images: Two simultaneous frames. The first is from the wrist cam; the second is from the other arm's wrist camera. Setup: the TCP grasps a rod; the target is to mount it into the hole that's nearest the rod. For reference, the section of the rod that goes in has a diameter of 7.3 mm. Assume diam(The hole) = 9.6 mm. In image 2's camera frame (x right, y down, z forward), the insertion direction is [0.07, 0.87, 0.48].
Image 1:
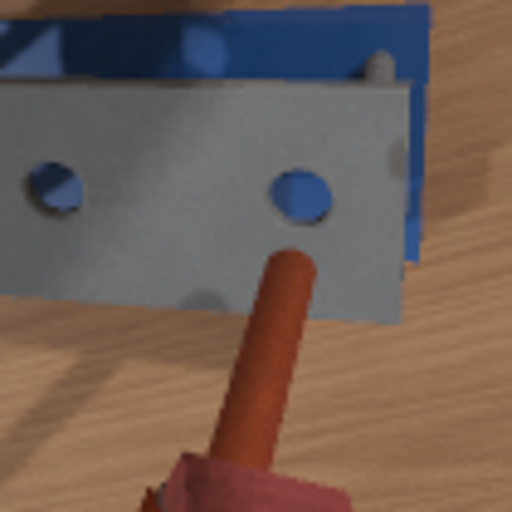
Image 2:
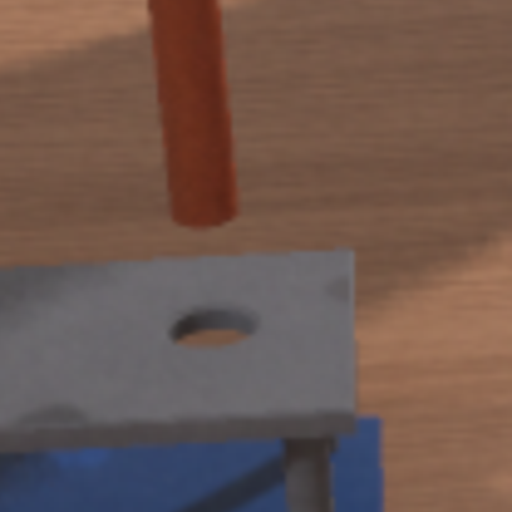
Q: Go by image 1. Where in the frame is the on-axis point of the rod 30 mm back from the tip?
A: [253, 407]
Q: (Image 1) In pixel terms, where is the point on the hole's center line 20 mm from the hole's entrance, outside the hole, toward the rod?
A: [279, 270]
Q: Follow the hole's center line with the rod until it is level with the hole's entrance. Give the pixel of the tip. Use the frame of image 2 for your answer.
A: [216, 338]
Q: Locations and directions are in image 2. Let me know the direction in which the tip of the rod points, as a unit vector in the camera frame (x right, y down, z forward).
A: [0.08, 0.86, 0.50]
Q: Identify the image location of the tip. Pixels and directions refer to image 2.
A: [205, 213]
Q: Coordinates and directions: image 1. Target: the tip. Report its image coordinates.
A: [290, 270]
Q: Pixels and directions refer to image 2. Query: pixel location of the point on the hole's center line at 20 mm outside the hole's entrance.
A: [196, 155]
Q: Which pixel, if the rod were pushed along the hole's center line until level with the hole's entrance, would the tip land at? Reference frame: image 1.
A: [304, 220]
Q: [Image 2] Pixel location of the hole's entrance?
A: [211, 325]
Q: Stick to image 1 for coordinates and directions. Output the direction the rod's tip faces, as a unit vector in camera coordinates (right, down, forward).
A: [0.28, -0.51, 0.82]
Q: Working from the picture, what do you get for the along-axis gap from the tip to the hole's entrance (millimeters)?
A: 15 mm
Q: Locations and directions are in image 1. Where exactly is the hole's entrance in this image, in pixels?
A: [299, 201]
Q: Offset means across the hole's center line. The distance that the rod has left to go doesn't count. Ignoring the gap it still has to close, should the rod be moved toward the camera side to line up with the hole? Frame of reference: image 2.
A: No
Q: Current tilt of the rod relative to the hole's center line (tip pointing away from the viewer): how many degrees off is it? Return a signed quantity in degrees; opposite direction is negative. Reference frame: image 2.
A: 1.3
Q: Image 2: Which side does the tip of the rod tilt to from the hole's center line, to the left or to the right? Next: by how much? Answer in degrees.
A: Right, 0.7 degrees
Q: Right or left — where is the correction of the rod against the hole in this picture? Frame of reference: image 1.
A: Left
